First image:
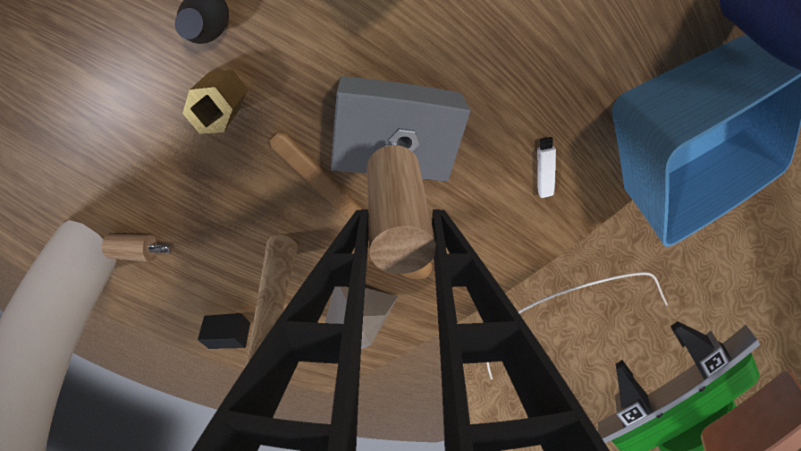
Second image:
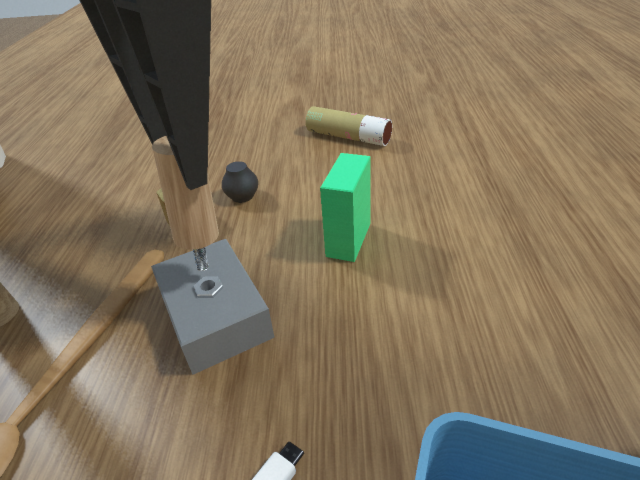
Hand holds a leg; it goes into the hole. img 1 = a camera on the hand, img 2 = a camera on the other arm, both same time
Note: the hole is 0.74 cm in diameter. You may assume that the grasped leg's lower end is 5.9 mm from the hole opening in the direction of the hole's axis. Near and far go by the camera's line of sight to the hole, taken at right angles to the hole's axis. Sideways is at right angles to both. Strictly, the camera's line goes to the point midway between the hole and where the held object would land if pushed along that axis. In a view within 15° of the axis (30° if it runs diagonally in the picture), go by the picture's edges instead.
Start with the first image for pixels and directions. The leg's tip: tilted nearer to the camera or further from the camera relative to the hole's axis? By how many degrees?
Further, 4 degrees
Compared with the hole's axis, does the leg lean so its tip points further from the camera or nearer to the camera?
Further
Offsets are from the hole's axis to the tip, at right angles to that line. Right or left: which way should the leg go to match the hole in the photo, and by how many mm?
Right, 7 mm
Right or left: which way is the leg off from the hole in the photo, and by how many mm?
Left, 7 mm
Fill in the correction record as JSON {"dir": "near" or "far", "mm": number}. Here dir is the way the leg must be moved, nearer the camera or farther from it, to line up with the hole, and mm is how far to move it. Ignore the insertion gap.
{"dir": "far", "mm": 3}
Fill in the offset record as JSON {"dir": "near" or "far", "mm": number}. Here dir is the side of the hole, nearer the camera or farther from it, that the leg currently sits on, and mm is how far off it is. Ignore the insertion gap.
{"dir": "near", "mm": 3}
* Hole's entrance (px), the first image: (404, 143)
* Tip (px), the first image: (390, 145)
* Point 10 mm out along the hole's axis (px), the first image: (406, 154)
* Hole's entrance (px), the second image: (207, 285)
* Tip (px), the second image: (202, 267)
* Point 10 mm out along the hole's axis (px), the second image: (203, 270)
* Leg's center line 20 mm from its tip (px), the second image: (196, 235)
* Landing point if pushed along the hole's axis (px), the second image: (205, 275)
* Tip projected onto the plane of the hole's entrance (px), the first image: (389, 139)
